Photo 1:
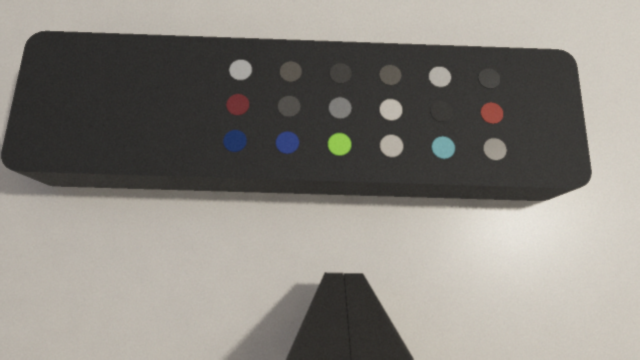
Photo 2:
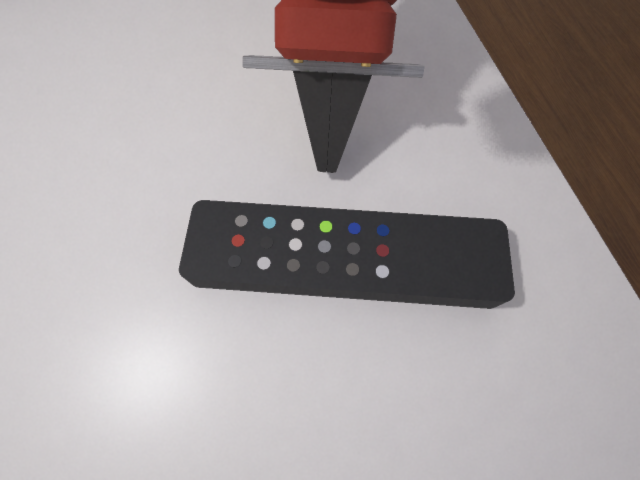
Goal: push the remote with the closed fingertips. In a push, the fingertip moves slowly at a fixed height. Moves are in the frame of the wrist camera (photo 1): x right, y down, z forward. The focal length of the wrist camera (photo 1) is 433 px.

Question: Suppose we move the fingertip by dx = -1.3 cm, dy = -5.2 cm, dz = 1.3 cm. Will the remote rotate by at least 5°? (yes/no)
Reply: no

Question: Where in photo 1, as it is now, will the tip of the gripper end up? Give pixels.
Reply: (302, 119)

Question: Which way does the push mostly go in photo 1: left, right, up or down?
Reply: up

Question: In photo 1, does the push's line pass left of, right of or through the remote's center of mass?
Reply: Through it

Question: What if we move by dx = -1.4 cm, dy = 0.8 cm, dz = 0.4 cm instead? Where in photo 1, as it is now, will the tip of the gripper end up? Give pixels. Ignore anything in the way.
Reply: (296, 308)

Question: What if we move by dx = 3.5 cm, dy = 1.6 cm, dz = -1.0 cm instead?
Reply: (471, 349)

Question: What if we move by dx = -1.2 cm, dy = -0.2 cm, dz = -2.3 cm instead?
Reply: (298, 299)
